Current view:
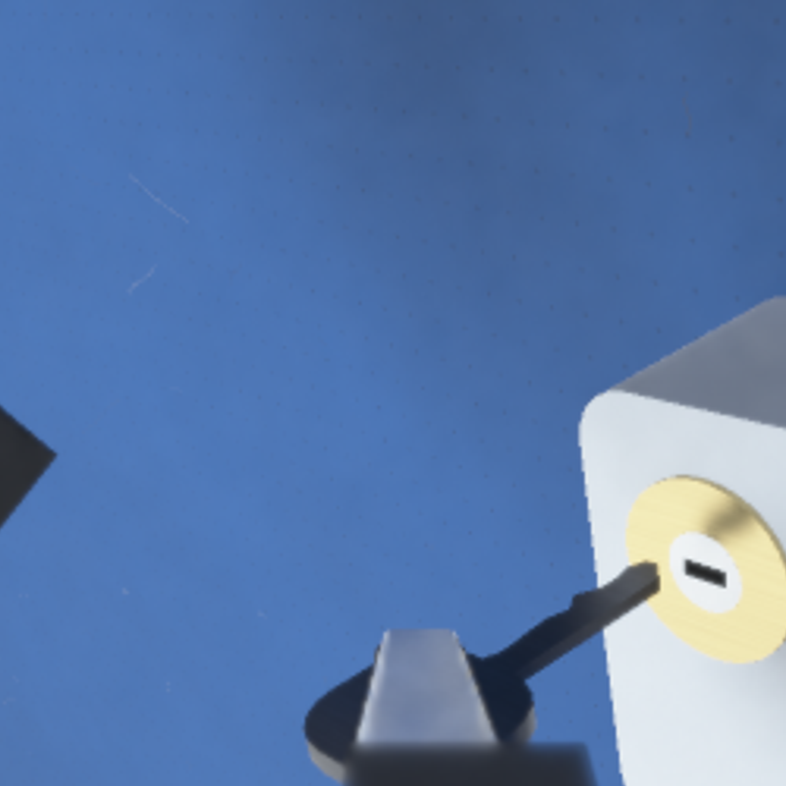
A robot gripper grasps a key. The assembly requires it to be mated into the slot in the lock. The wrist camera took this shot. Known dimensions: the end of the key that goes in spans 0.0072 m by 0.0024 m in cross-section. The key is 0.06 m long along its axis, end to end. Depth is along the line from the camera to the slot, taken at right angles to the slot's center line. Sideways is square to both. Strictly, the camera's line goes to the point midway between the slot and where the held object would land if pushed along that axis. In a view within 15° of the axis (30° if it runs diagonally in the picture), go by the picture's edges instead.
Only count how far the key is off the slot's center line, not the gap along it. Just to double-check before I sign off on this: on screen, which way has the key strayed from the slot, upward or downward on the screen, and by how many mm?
Upward, 4.7 mm
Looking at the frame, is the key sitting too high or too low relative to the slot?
Too high
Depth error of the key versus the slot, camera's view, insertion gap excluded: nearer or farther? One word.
farther
